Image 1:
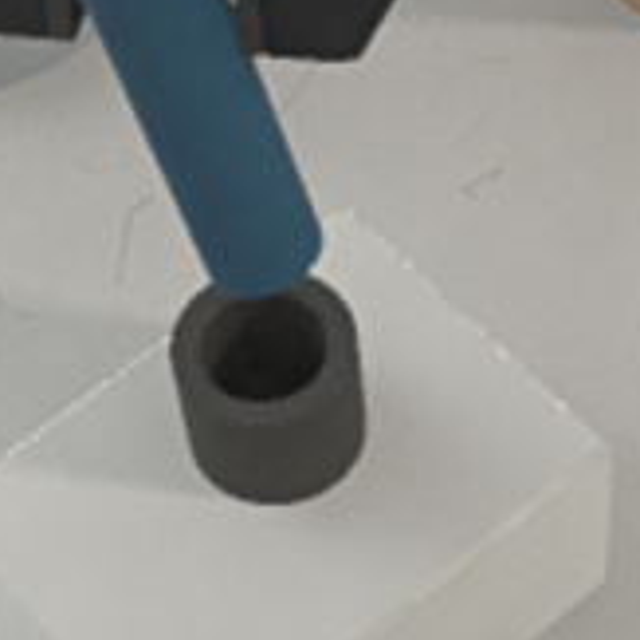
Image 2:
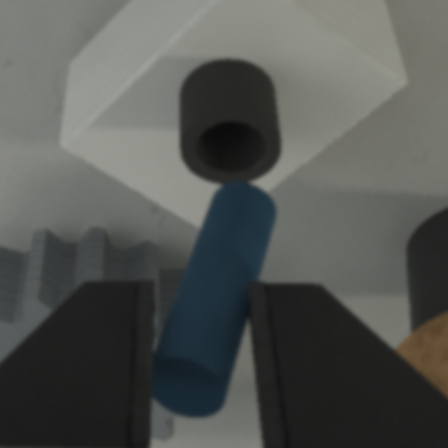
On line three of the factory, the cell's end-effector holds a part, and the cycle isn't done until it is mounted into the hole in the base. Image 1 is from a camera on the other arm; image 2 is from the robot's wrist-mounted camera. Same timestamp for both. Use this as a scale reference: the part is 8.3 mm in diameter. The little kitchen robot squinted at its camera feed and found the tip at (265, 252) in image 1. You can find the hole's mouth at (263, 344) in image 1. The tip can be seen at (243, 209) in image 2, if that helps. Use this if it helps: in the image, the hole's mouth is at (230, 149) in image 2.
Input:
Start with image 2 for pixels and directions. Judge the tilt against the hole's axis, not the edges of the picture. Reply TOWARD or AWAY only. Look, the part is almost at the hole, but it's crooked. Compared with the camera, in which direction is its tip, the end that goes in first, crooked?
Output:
AWAY
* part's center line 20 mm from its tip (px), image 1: (167, 23)
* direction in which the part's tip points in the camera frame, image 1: [0.29, 0.65, 0.70]
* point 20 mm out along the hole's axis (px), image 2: (238, 263)
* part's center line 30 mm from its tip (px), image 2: (186, 382)
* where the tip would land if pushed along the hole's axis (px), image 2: (238, 148)
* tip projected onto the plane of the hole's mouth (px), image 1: (279, 344)
